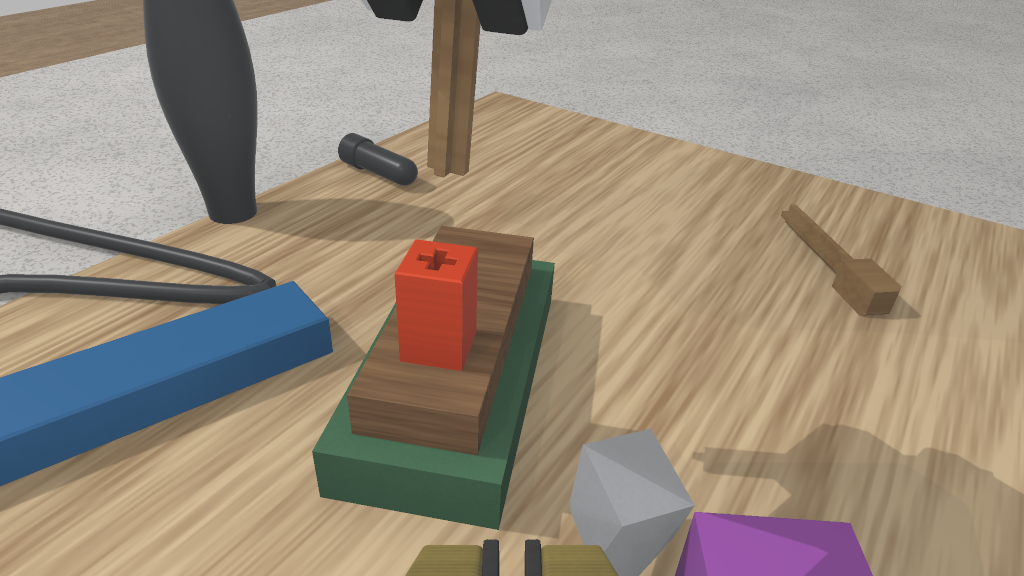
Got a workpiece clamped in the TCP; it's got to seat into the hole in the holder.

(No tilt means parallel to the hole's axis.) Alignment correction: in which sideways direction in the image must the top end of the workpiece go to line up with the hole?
Left

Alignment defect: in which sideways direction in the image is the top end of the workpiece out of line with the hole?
Right

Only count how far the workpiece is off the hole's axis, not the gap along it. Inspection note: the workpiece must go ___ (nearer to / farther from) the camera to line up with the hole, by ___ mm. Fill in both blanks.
Farther from, 0.7 mm

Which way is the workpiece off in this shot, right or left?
It's off to the right.

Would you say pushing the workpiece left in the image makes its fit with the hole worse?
No

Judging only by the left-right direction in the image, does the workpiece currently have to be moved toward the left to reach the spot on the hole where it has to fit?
Yes

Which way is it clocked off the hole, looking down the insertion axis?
Clockwise

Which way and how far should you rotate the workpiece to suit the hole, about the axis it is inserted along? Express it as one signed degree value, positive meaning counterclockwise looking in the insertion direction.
+10°
